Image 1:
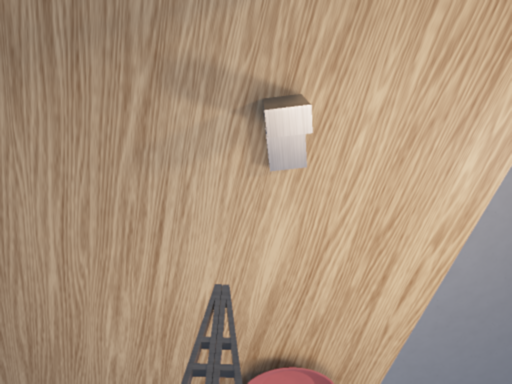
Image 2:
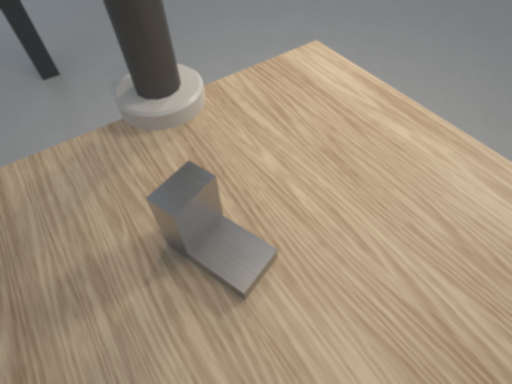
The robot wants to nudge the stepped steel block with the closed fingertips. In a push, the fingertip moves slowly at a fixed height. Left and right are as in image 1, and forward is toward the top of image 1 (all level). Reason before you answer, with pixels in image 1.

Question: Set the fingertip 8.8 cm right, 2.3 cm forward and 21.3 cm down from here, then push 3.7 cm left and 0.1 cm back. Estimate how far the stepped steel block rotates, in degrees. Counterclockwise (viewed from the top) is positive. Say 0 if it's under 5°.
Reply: Center of mass: [285, 124]
Path: [327, 119] to [290, 121]
The line of the push goes through the center of mass.
That leaves almost no lever to turn it.
Answer: 0
